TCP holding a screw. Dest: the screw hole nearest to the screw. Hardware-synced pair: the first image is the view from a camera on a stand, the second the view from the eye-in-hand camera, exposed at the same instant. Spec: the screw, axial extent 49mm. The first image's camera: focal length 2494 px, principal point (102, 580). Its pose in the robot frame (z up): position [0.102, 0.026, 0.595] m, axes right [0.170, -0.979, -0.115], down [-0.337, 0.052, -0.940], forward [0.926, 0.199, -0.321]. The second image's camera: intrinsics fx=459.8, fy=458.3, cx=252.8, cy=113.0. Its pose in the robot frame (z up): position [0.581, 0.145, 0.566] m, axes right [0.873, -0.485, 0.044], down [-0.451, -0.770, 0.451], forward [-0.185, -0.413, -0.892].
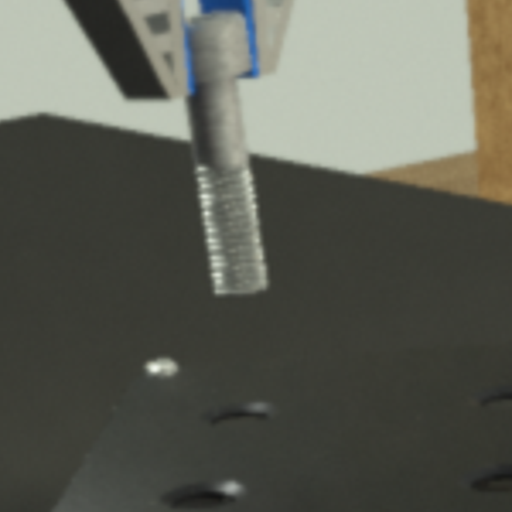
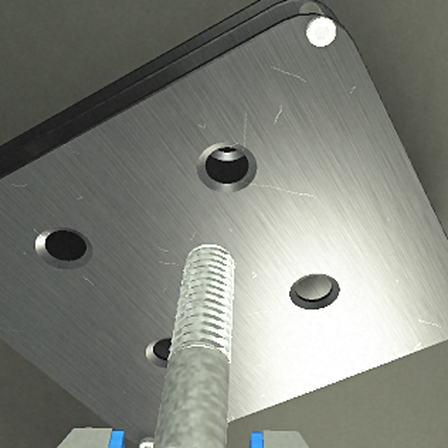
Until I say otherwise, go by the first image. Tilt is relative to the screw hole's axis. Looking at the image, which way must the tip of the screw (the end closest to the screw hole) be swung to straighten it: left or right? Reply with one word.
left

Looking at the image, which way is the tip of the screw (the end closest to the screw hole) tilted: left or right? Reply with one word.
right

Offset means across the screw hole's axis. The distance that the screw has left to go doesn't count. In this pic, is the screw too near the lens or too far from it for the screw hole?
Too near

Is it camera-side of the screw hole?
Yes.

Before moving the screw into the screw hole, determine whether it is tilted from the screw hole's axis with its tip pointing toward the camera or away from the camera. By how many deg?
away, 0.5 degrees
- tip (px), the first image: (241, 289)
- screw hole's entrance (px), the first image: (238, 413)
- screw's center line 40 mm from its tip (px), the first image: (207, 69)
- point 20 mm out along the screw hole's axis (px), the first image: (228, 309)
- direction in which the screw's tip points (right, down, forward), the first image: [0.17, 0.93, 0.32]
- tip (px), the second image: (210, 261)
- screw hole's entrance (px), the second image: (226, 168)
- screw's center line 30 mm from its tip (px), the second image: (194, 410)
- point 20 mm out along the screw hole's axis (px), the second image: (226, 222)
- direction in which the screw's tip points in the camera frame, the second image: [-0.01, -0.42, 0.91]
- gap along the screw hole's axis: 24.8 mm
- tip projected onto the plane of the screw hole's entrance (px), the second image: (214, 188)
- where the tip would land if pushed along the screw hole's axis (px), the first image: (254, 421)

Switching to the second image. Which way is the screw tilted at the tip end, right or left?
Right

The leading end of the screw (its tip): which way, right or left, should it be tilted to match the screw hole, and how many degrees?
Left, 2.3°

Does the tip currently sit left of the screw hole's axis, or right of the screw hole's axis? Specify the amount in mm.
left, 3.0 mm

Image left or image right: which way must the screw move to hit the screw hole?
Image right
